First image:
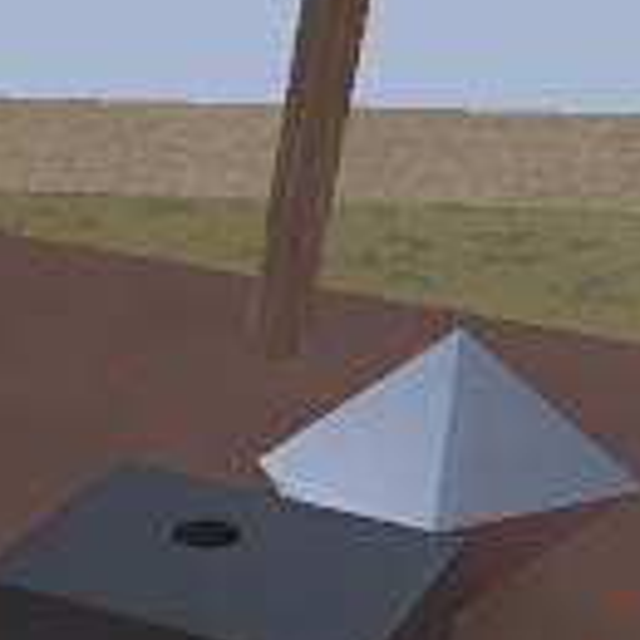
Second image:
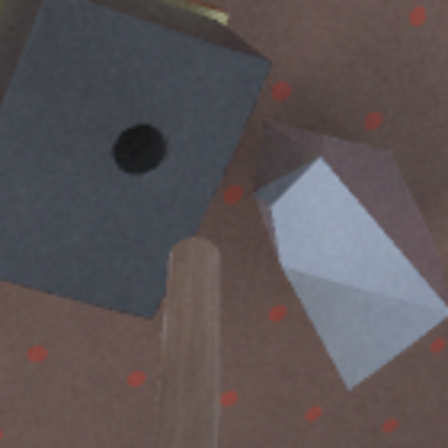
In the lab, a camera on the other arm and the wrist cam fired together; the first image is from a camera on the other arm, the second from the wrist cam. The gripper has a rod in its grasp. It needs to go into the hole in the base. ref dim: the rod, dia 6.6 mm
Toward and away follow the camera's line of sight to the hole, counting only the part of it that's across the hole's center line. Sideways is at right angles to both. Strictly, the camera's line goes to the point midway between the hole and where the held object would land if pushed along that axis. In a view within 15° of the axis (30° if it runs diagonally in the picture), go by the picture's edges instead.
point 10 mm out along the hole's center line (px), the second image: [156, 176]
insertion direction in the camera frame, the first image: [0.00, 0.89, 0.45]
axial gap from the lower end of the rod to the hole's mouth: 23.5 mm
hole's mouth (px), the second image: [140, 151]
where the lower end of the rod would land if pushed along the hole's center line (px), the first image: [261, 527]
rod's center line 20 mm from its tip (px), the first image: [302, 189]
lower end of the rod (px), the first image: [275, 341]
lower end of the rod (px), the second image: [194, 258]

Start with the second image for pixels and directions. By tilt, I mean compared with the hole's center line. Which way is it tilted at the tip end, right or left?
right

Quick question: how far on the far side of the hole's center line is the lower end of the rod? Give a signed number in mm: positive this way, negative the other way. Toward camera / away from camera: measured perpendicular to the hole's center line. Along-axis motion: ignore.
6.7
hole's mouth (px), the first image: [205, 531]
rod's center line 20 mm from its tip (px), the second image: [190, 348]
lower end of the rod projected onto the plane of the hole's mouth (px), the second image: [152, 189]

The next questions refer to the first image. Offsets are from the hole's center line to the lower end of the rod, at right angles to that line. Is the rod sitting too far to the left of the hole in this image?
No

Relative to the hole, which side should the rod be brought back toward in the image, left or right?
Left
